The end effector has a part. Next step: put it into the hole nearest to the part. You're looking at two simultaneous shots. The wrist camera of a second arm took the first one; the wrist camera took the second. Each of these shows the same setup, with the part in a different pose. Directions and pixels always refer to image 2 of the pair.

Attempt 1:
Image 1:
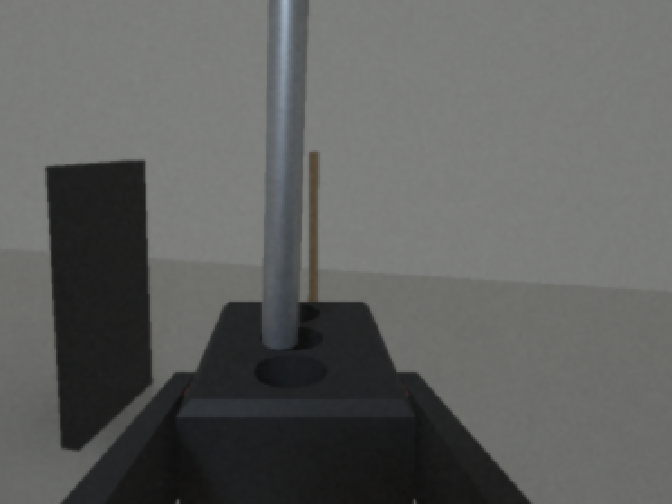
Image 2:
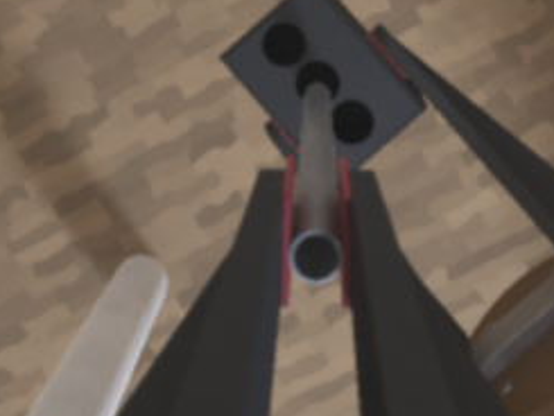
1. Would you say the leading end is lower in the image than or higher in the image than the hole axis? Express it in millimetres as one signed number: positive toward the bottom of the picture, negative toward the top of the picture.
4.3
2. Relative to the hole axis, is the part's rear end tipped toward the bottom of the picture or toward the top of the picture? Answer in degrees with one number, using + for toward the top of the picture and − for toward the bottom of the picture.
0

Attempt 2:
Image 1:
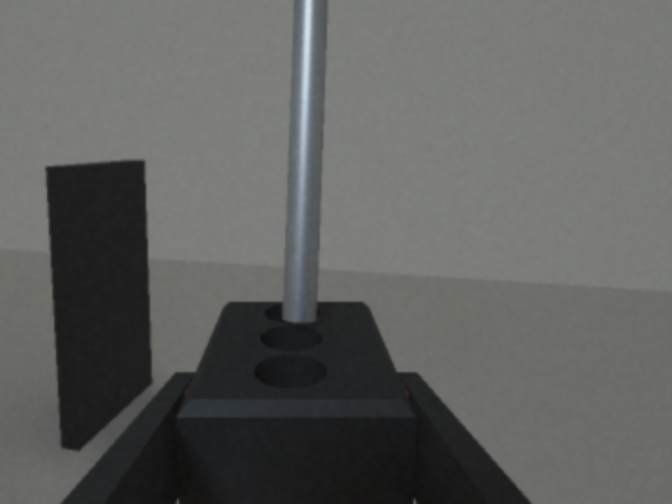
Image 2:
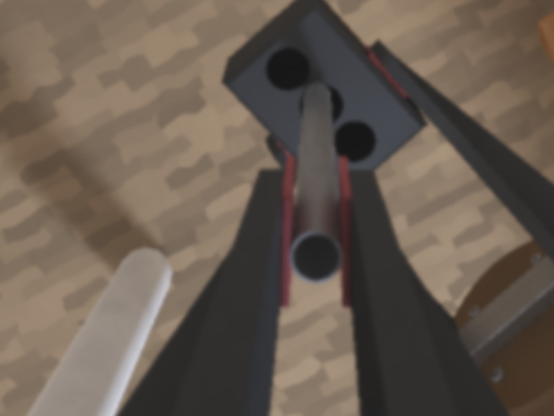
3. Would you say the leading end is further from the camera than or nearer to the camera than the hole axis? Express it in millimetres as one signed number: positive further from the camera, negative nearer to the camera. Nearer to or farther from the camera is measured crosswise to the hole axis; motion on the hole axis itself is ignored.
-5.2
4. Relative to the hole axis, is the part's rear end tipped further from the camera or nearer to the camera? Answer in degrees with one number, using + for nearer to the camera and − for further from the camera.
7

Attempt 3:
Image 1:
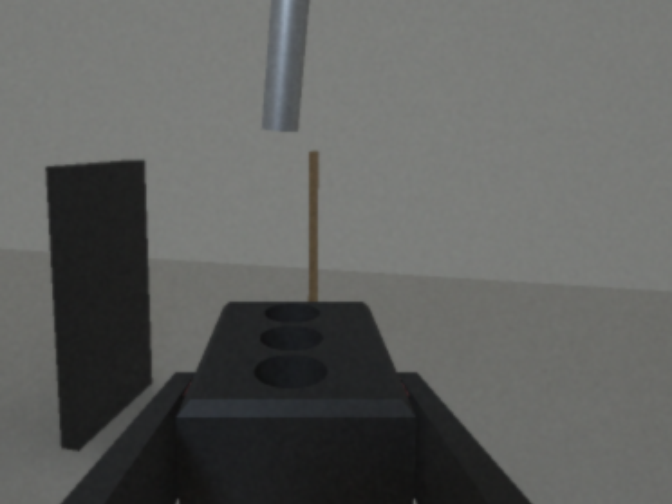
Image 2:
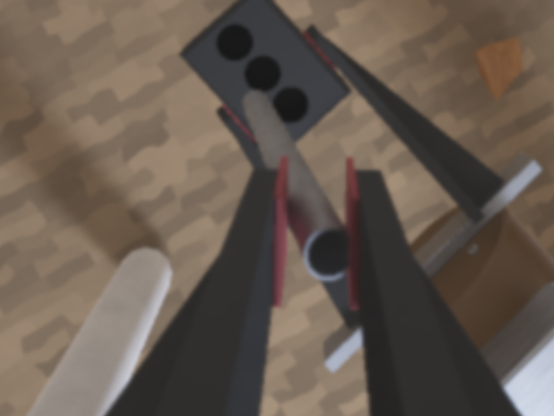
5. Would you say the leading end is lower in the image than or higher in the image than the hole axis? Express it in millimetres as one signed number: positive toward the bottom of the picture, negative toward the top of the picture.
0.6
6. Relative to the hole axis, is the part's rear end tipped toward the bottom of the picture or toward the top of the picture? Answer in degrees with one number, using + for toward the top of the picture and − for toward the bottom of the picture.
1

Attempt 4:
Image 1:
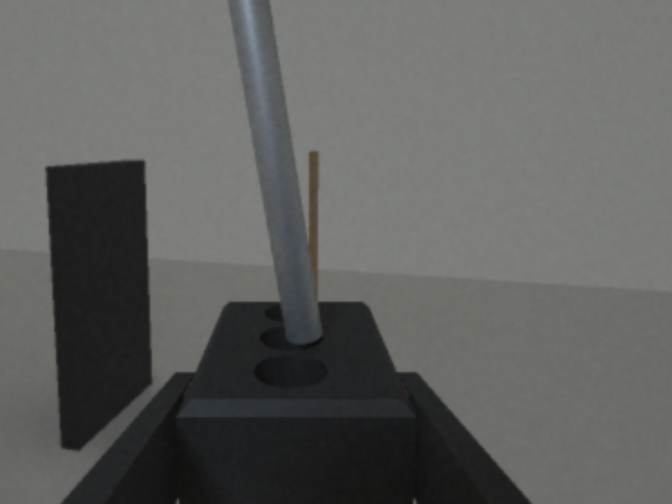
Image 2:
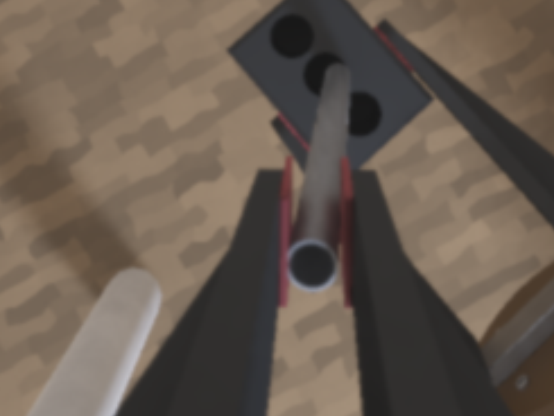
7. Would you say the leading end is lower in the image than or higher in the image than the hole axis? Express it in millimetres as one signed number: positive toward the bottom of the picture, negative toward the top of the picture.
0.2
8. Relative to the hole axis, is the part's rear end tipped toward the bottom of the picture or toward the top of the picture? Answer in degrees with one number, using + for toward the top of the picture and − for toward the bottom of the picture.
-9
